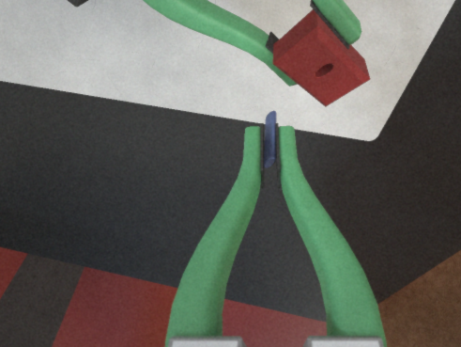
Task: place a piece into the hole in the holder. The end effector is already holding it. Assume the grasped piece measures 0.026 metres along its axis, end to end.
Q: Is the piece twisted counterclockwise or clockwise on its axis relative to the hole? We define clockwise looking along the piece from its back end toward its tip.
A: Counterclockwise
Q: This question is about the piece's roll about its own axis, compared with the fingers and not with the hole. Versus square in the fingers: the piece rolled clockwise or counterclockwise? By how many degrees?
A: Clockwise, 27 degrees
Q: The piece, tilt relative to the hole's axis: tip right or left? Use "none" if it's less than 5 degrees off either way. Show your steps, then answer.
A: Tip at (270, 115)
20 mm back along its center line: (269, 150)
If it were straight, that would be at (269, 150)
The difference has a component of 0.8 px right
At about 2.4 px/mm, that's 0.8 / 2.4 = 0.3 mm
Its back end leans asin(0.3 / 20) = 1° that way, so its tip points left
Final answer: none
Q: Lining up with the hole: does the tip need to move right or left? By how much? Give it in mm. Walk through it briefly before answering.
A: Tip at (270, 115), hole at (324, 70)
Gap along the axis ≈ 2.4 mm
Pushed straight in, it lands at (271, 111)
Its miss has a component of 53.8 px left
Scale that way ≈ 2.35 px/mm
Offset = 53.8 / 2.35 = 22.9 mm
Final answer: Right, 22.9 mm
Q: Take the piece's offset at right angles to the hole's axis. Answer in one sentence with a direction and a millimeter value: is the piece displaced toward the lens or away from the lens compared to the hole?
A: It is displaced 21.9 mm away from the lens.
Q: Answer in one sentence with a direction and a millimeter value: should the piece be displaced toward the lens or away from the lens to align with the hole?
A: It should be displaced 21.9 mm toward the lens.
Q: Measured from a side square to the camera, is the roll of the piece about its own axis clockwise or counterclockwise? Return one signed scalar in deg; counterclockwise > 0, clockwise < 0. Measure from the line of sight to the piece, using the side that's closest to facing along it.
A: -25
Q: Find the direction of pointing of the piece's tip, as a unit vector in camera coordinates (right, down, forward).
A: [0.04, -0.78, 0.63]
